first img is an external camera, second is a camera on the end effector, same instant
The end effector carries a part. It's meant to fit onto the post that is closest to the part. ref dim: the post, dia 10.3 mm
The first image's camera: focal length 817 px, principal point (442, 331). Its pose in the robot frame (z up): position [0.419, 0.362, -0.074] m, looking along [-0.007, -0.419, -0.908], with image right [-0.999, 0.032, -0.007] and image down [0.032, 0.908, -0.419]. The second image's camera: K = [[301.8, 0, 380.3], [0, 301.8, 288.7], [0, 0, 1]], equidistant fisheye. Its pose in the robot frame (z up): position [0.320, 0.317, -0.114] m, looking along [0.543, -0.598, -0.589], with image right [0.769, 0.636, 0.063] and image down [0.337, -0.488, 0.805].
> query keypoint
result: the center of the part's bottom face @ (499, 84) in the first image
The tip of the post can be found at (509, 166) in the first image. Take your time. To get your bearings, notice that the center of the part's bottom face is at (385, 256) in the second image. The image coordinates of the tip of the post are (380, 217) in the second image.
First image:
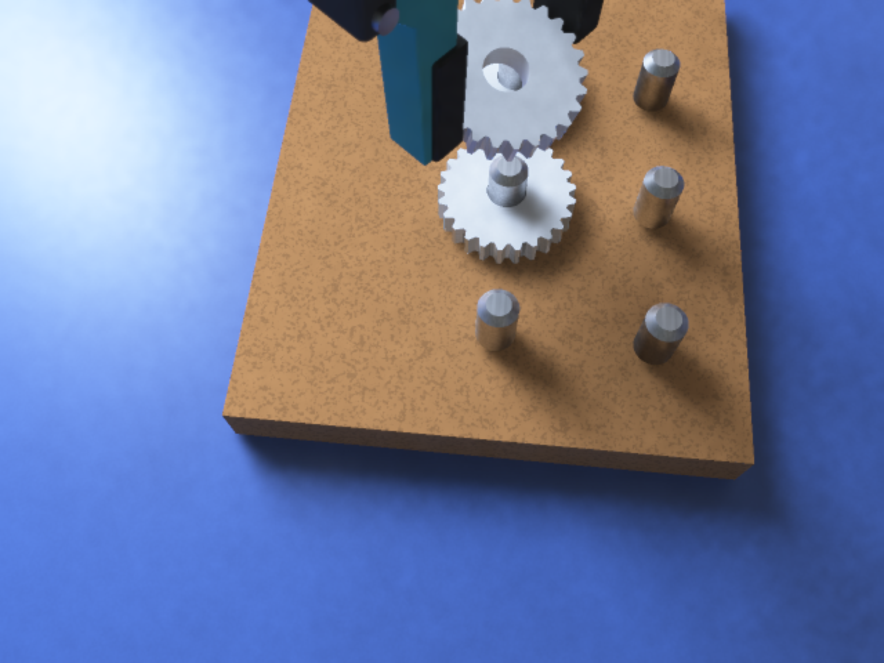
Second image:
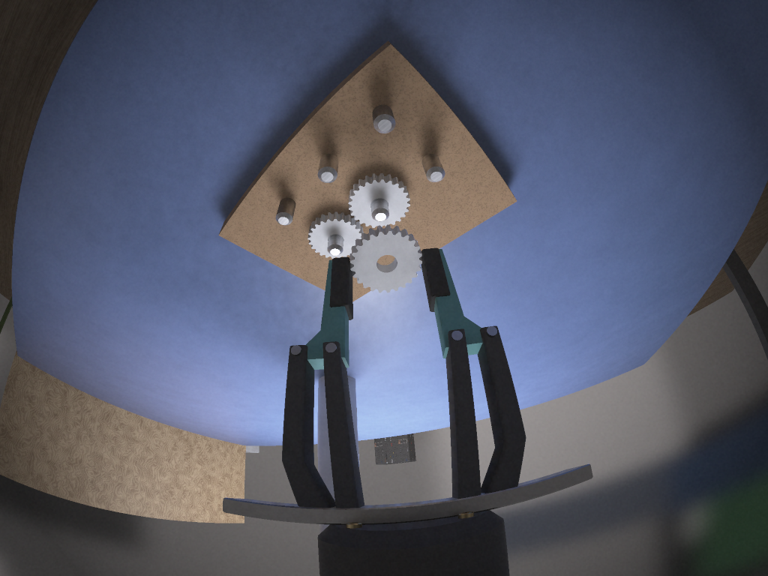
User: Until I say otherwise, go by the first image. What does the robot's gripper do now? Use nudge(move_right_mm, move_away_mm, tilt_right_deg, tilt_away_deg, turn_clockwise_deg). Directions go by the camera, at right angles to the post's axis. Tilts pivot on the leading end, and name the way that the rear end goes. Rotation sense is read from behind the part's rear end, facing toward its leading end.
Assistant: nudge(4.3, -2.9, -10, 13, 0)
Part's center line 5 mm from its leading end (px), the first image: (504, 74)
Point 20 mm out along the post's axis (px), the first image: (515, 115)
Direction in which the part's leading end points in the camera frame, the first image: [-0.14, 0.18, 0.97]
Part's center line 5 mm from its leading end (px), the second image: (386, 261)
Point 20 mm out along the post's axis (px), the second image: (383, 241)
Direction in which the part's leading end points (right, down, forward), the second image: [-0.11, -0.60, 0.79]
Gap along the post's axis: 26.6 mm
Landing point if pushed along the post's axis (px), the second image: (382, 223)
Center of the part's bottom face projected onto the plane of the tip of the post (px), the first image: (493, 155)
